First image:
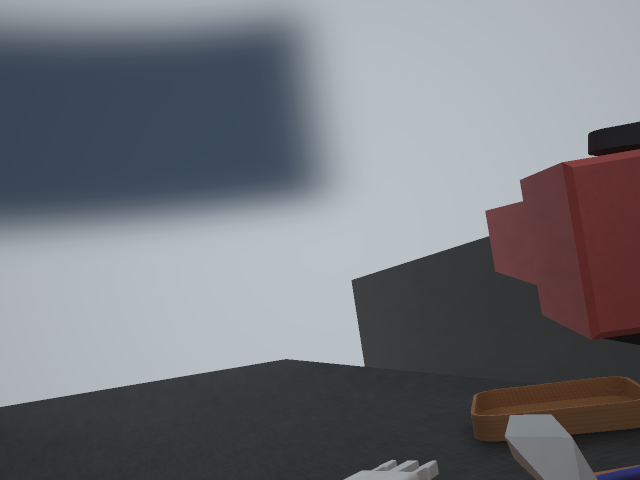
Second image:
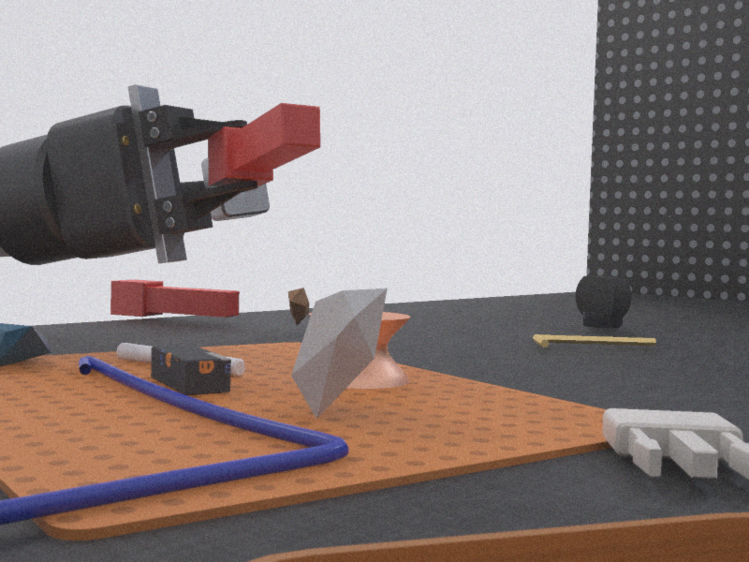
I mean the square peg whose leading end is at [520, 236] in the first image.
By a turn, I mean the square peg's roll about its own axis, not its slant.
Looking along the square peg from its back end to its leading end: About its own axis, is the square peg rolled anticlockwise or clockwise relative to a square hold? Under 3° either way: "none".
anticlockwise
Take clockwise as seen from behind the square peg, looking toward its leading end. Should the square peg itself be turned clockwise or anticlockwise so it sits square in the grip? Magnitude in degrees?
9° clockwise
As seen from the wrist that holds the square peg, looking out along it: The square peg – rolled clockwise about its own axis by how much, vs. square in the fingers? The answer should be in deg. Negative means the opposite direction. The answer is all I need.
-9
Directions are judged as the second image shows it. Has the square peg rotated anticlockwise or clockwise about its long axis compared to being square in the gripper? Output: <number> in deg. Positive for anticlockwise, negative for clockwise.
-9
